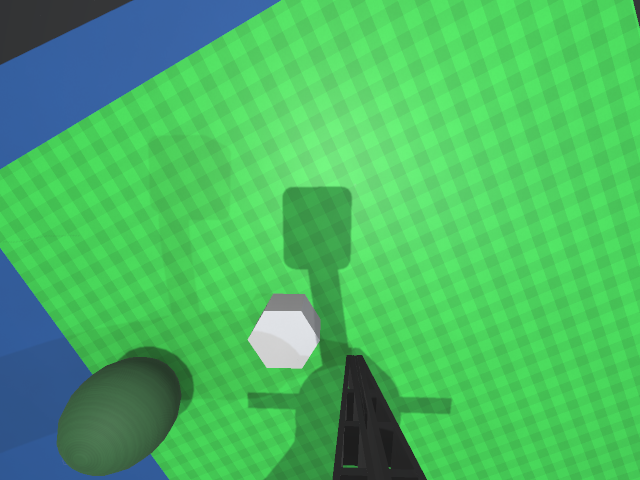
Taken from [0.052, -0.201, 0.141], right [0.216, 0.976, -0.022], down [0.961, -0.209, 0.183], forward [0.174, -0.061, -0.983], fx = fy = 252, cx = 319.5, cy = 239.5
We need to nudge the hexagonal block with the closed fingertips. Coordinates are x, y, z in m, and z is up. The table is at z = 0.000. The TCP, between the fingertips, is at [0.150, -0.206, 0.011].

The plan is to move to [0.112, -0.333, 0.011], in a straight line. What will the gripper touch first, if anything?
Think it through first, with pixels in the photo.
Path of the gripper's tip: [354, 363] to [126, 345]
Height above the table: 0.011 m to 0.011 m
After 0.022 m, a finger hits the hexagonal block at [303, 364].
Answer: The hexagonal block
